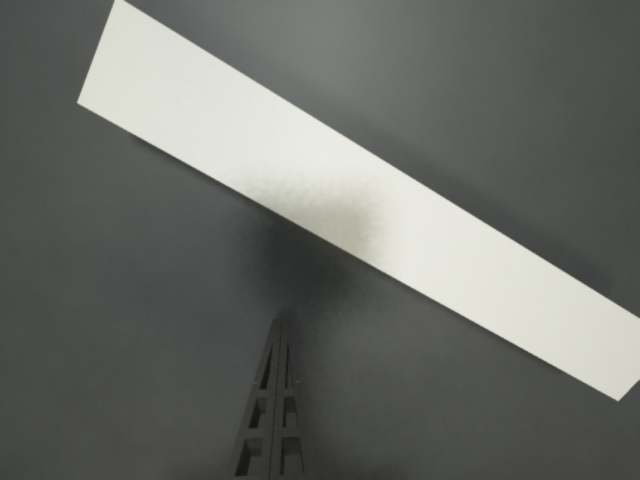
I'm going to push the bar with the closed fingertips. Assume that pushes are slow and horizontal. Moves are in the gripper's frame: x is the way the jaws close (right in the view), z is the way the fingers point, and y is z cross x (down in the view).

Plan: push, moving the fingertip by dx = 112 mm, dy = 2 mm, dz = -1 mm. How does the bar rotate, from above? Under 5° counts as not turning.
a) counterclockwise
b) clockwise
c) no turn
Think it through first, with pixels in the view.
The push goes from (282, 322) to (592, 322).
In the view, it goes mostly right.
The center of mass is at (402, 225). Projected to the push's height, it's at (405, 228).
The push's line passes below the center of mass.
Pushing right, below the center of mass, turns it counterclockwise.
Answer: a
